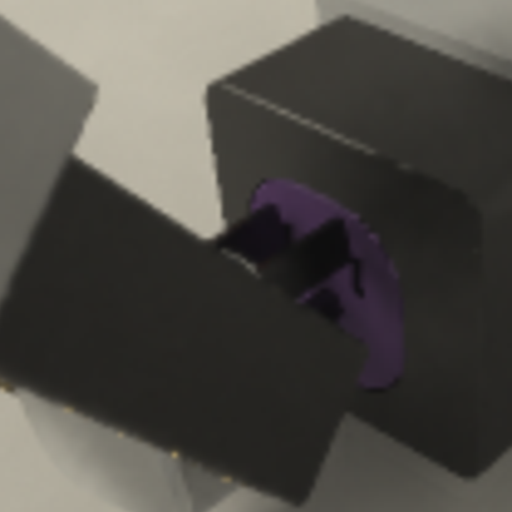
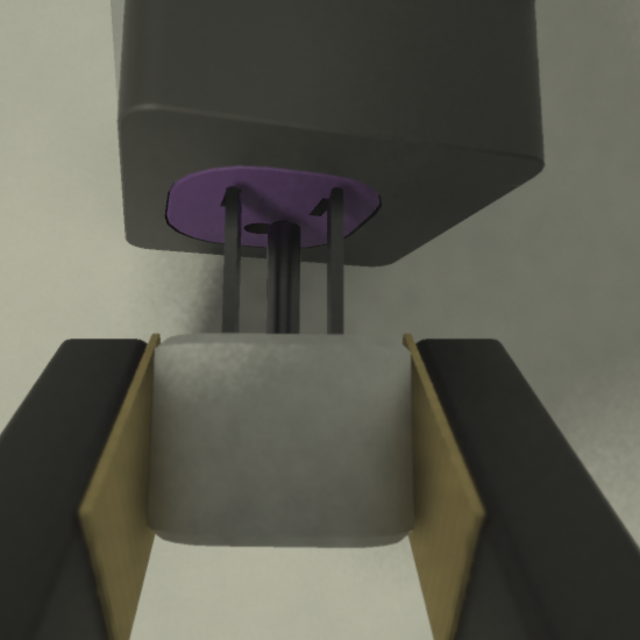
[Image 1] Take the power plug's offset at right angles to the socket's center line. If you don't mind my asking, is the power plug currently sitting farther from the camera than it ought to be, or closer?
closer
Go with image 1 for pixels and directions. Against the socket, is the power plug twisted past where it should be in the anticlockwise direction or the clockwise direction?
anticlockwise
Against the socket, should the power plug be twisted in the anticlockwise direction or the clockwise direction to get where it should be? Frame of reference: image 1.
clockwise
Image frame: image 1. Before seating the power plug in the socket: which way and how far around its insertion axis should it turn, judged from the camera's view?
clockwise 14°
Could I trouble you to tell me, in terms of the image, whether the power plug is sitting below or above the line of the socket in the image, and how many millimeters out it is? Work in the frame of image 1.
Above, 3 mm
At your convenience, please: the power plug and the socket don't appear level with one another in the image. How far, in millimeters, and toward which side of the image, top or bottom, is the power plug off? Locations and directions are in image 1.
Toward the top, 3 mm
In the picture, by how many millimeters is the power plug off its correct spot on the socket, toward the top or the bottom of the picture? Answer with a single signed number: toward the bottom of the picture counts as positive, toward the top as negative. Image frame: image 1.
-3 mm
